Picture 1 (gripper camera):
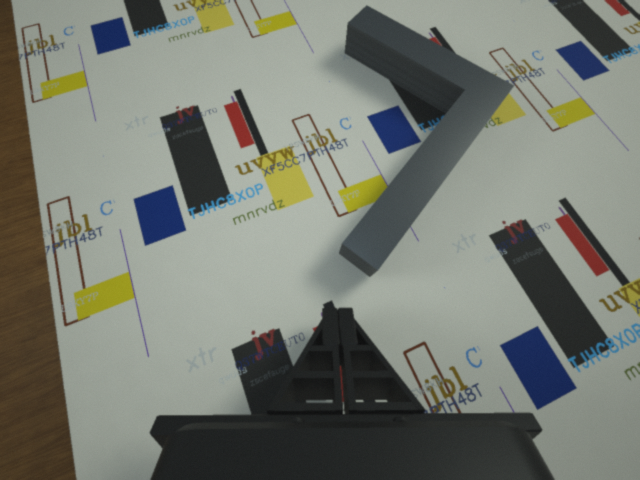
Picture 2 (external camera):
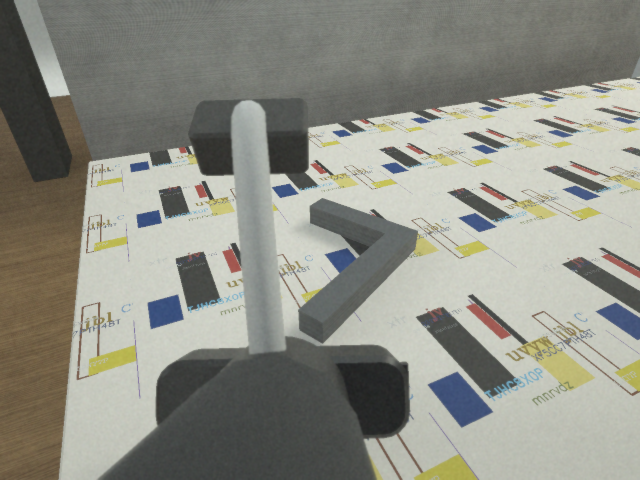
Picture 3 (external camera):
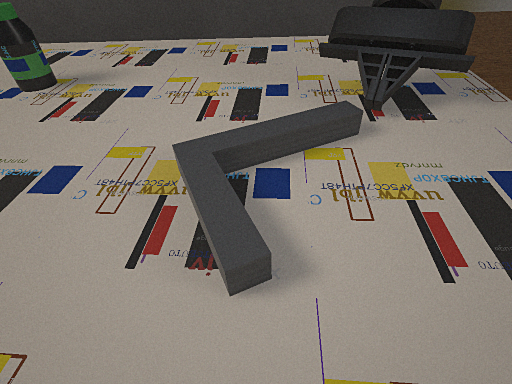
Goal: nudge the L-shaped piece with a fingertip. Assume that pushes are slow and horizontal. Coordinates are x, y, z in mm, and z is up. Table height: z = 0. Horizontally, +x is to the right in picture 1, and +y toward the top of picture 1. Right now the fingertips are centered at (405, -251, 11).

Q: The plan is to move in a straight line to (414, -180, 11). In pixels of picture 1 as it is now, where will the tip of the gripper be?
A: (349, 195)

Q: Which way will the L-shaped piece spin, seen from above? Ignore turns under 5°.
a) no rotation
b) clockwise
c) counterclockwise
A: b
